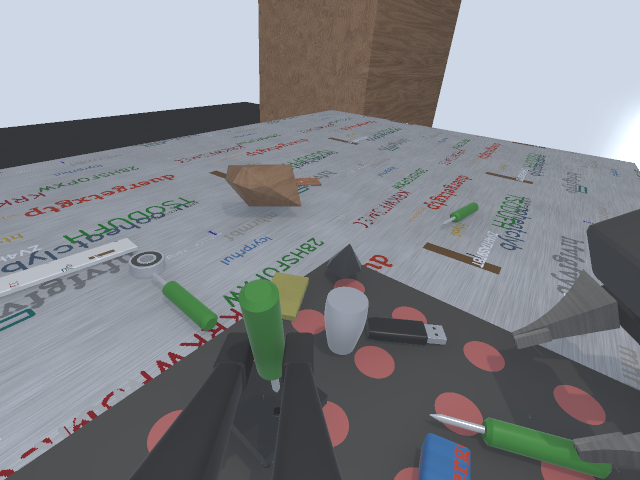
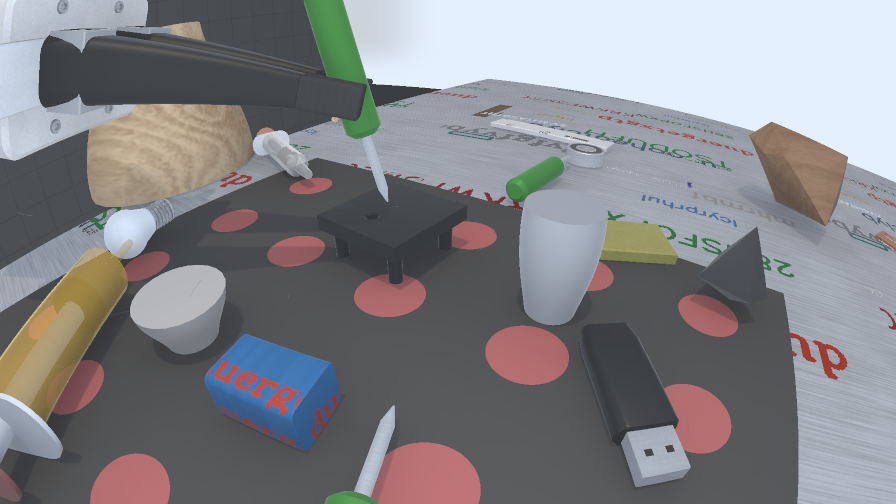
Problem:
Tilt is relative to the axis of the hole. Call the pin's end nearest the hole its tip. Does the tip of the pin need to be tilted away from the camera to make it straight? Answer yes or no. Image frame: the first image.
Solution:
no
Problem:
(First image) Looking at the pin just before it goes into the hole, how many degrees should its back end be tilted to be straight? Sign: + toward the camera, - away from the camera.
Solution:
-15°
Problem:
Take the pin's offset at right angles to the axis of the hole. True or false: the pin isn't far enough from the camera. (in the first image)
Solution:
False
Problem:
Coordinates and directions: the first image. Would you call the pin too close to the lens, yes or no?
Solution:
No
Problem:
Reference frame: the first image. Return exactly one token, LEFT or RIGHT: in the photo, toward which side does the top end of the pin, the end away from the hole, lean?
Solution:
LEFT
